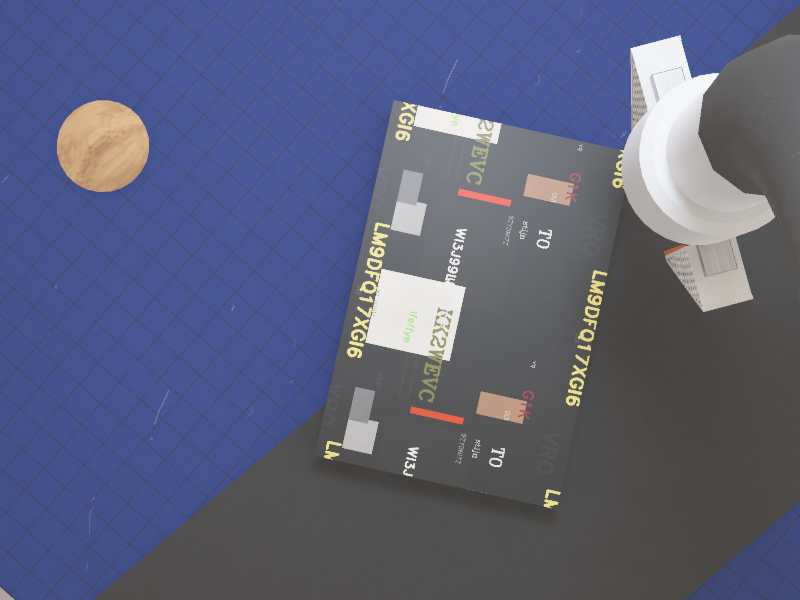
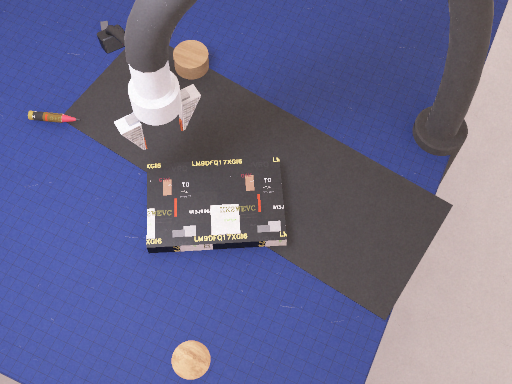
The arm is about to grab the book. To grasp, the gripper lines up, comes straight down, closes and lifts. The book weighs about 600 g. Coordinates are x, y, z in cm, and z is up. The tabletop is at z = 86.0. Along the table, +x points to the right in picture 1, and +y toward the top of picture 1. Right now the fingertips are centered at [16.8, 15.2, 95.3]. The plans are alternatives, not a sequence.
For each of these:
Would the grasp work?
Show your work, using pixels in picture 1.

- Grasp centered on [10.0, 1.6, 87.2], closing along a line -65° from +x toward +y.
Open fingertips: [493, 393] and [536, 484]
Their height above the table: 1.2 cm
Way in: a finger hits the book at [497, 392].
Answer: No

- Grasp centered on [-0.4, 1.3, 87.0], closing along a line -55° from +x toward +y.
Open fingertips: [312, 402] and [368, 484]
Their height above the table: 1.0 cm
Way in: clear.
The fingers overlap it by 1.4 cm from their tips.
They meet a corner or a slope.
That's too steep for friction to hold.
Answer: No
